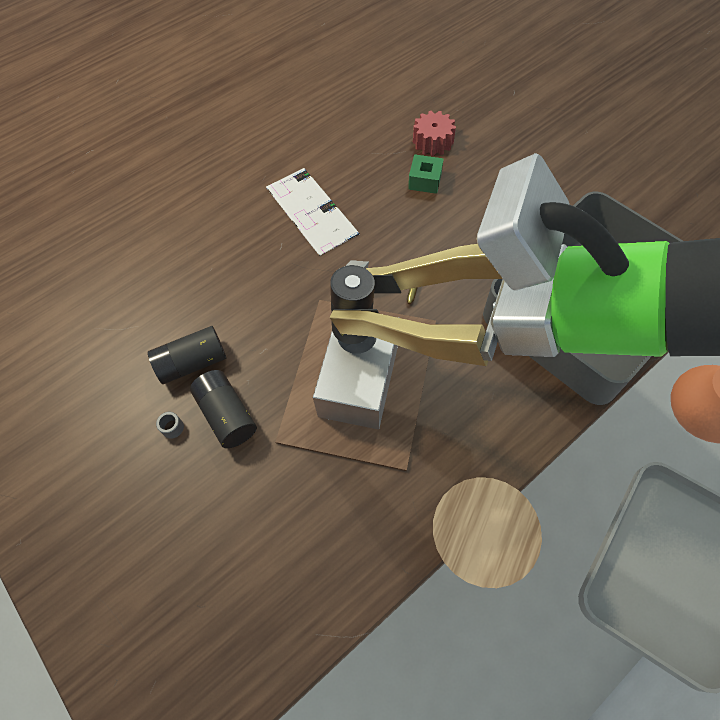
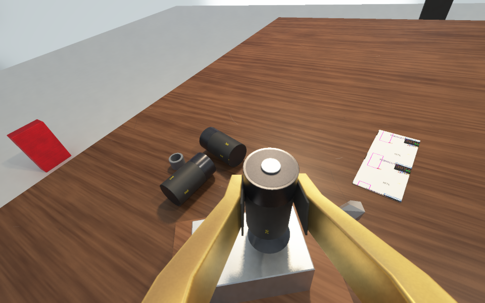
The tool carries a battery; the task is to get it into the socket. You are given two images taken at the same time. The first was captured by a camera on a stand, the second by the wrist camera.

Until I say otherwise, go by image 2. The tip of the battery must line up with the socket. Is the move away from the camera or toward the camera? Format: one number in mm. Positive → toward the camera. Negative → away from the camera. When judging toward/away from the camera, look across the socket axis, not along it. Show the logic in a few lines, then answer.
Image 2: lower end at (267, 219), socket at (268, 232)
Image 1: lower end at (351, 327), socket at (357, 336)
Let g be the gap along the axis, d the offset away from image 2's camera, and s the offset to the right in image 2
s ≈ -0.3 mm
In image 2 it looks 9.6 mm out along the axis: 0.47 g + 0.88 d = 9.6
In image 1 it looks -4.0 mm across the axis (right is positive): -0.91 d + 0.42 s = -4.0
Solving: g = 12.5 mm, d = 4.3 mm
Final answer: 4.3

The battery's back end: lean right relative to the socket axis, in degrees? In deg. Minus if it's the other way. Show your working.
Lower end at (267, 219)
50 mm back along its center line: (270, 178)
If it were straight, that would be at (264, 176)
The difference has a component of 5.6 px right
At about 1.61 px/mm, that's 5.6 / 1.61 = 3.5 mm
Its back end leans asin(3.5 / 50) = 4° that way, so its lower end points left
Final answer: 4
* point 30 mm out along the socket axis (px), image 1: (355, 317)
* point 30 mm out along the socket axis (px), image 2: (267, 211)
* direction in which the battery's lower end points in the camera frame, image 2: [0.04, 0.71, 0.70]
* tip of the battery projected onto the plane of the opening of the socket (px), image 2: (267, 227)
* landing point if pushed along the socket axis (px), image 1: (352, 335)
